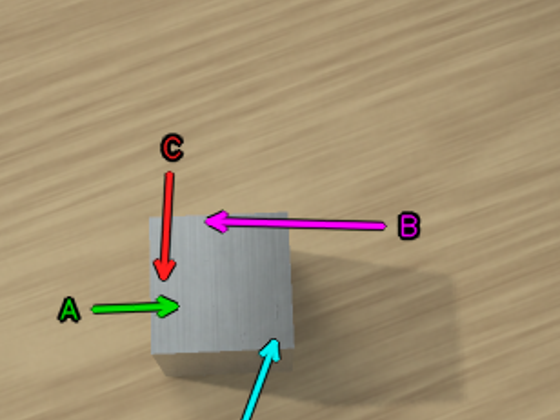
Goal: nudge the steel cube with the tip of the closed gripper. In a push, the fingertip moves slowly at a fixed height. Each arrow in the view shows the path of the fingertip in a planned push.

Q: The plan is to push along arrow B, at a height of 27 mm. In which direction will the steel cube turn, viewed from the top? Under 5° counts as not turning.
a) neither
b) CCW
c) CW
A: b
